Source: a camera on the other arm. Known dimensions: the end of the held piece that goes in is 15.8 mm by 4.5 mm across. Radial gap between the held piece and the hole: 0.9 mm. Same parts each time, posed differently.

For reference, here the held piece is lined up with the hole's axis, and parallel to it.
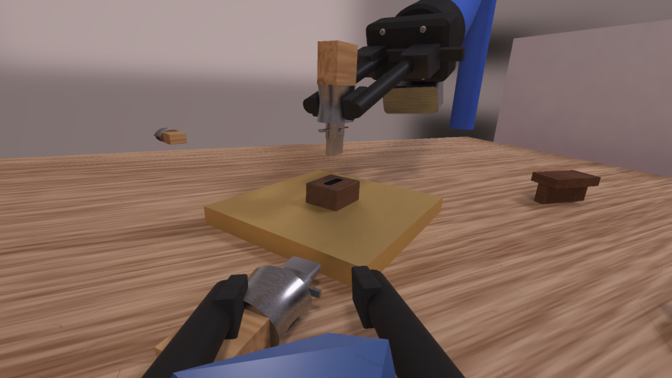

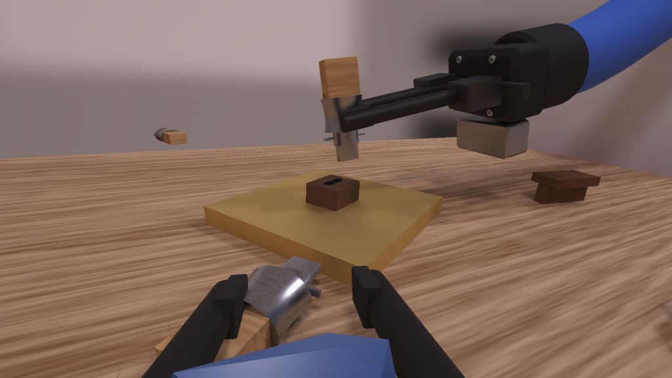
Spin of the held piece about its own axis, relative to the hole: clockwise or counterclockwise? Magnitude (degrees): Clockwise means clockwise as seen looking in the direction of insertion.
clockwise, 38°

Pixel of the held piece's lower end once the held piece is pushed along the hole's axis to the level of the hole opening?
x=347, y=176

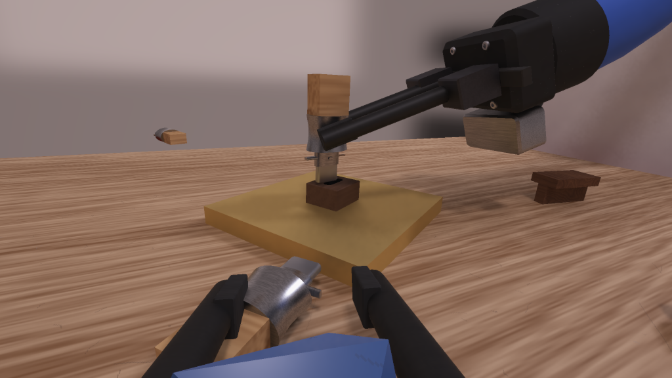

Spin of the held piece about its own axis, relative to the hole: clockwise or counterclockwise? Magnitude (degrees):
clockwise, 21°

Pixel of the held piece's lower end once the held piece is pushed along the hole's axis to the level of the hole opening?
x=326, y=182

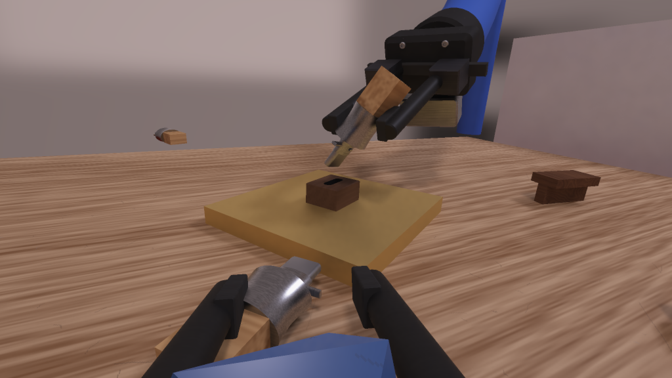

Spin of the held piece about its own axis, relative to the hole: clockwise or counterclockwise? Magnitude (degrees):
0°

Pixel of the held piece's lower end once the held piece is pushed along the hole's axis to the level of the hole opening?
x=330, y=182

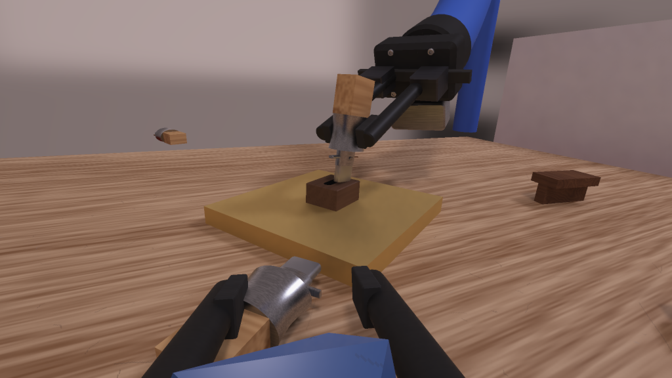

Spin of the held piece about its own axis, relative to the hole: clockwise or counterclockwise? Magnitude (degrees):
clockwise, 3°

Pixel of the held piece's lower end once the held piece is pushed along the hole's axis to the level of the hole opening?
x=342, y=182

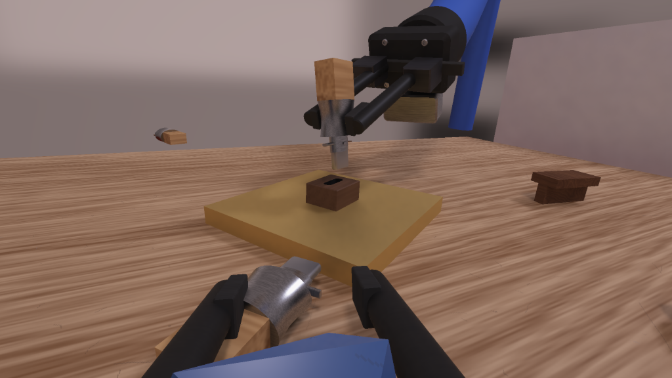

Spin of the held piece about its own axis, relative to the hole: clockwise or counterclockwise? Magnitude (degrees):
0°

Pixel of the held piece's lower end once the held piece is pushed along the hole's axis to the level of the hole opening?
x=339, y=182
